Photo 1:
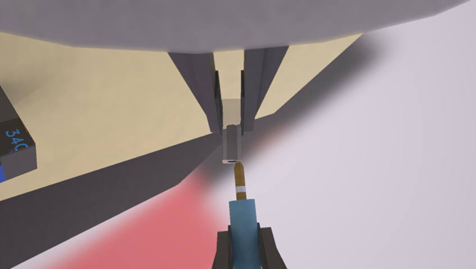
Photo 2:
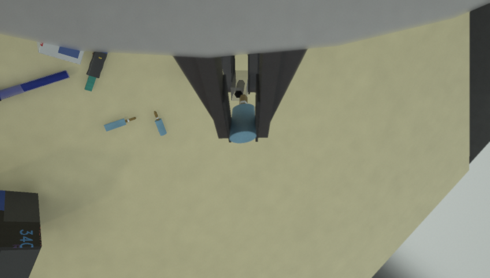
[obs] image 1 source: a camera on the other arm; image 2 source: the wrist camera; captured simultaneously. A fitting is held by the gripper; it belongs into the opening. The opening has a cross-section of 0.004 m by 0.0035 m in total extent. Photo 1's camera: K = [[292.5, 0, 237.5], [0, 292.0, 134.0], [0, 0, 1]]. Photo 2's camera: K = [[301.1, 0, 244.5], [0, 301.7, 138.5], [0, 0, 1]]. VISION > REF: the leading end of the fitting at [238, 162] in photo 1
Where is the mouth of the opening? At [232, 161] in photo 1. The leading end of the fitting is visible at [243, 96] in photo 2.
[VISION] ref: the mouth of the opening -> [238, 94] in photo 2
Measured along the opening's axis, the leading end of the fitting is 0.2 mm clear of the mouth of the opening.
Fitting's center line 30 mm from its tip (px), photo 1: [245, 247]
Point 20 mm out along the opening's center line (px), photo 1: [233, 217]
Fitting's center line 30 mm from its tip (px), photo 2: [243, 126]
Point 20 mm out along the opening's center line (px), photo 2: [234, 114]
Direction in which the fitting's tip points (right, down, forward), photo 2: [0.00, -0.49, 0.87]
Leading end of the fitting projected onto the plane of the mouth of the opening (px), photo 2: [243, 96]
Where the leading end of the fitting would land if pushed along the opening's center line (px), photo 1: [238, 161]
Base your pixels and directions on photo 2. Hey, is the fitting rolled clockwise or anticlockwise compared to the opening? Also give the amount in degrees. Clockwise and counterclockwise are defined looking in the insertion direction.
Unclear from this view: somewhere between 11.0 degrees clockwise and 20.0 degrees anticlockwise. I'd look again from closer, or from another side.
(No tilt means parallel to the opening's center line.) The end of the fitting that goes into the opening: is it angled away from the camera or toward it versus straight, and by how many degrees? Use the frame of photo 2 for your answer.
Away from the camera, 2.9°
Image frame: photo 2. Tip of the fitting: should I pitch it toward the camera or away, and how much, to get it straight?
Toward, 2.9°
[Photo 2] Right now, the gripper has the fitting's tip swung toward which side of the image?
Left
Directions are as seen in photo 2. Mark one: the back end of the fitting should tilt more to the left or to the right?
left
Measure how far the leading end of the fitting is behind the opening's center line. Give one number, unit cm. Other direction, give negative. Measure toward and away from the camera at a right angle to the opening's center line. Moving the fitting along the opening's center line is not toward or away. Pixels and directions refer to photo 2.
0.05
